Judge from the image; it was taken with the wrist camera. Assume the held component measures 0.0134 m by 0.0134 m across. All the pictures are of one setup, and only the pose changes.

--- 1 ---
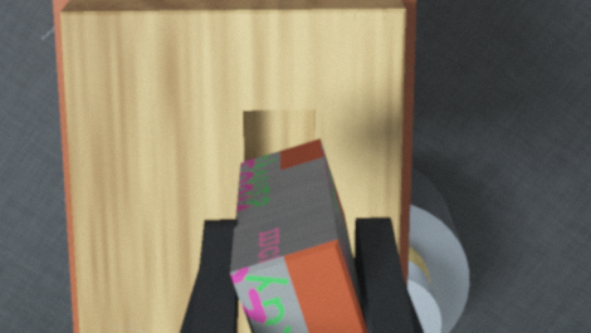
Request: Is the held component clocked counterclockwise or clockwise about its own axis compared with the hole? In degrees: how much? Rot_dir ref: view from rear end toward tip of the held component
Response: 17° counterclockwise
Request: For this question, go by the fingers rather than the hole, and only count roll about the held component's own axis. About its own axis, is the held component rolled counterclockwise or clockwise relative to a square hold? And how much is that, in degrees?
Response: 17° counterclockwise
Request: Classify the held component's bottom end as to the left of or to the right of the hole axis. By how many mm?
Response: 2 mm right
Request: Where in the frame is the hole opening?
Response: (279, 143)
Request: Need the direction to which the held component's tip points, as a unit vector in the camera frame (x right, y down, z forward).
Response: [-0.02, -0.13, 0.99]

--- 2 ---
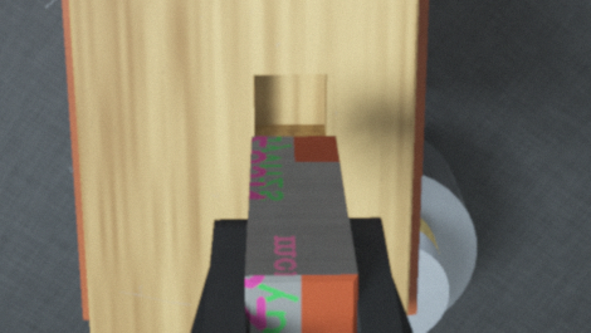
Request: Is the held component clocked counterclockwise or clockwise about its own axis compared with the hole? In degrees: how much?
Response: 0°
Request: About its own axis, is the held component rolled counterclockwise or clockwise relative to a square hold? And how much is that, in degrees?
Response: 0°
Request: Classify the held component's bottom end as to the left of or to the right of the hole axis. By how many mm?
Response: 0 mm
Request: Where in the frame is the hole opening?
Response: (290, 108)
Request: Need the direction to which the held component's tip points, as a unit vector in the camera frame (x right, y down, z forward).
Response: [-0.02, -0.25, 0.97]

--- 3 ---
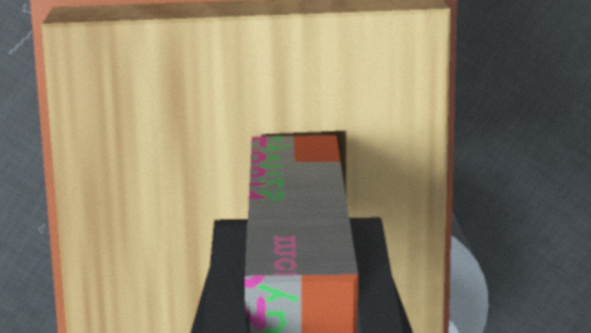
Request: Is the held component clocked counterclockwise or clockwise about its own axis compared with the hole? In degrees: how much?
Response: 1° clockwise
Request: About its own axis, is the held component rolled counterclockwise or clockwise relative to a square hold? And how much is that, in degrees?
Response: 0°
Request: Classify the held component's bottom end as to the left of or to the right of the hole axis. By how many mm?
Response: 2 mm left
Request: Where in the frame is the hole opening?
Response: (304, 171)
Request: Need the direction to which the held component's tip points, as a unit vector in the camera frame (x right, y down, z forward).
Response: [-0.02, -0.25, 0.97]

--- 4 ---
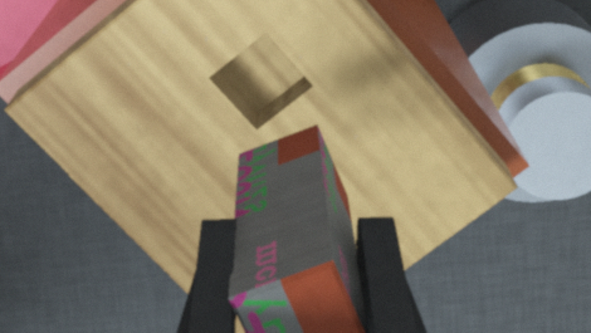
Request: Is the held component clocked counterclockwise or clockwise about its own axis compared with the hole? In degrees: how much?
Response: 18° clockwise
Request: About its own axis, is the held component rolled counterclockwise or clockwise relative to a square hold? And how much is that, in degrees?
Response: 22° counterclockwise
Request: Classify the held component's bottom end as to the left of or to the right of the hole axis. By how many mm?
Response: 5 mm right
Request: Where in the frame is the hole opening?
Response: (261, 82)
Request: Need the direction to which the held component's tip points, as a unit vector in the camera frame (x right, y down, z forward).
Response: [-0.02, -0.25, 0.97]
